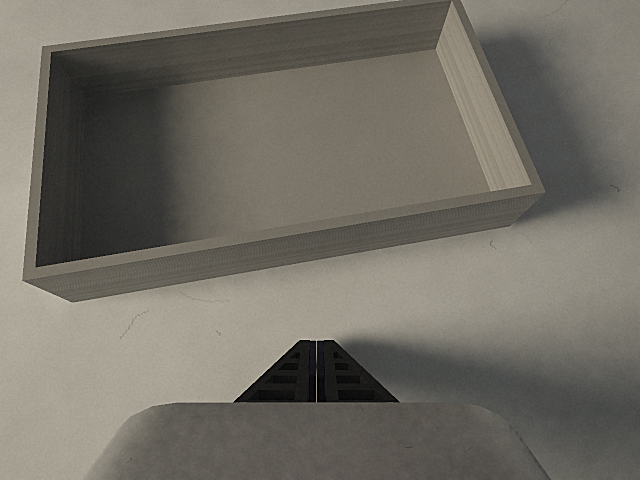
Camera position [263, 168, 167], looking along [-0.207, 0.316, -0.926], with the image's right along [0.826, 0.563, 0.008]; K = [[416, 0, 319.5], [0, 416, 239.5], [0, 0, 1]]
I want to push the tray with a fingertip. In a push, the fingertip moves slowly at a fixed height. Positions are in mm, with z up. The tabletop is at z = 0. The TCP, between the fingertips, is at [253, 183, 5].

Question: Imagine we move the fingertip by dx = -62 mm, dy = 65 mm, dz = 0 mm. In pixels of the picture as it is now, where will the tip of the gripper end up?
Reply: [286, 155]

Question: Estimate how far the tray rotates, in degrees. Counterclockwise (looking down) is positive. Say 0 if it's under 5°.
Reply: 0

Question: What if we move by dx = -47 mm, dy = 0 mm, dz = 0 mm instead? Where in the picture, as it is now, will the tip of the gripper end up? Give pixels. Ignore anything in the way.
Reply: [219, 289]

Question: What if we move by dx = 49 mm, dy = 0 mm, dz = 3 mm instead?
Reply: [434, 438]
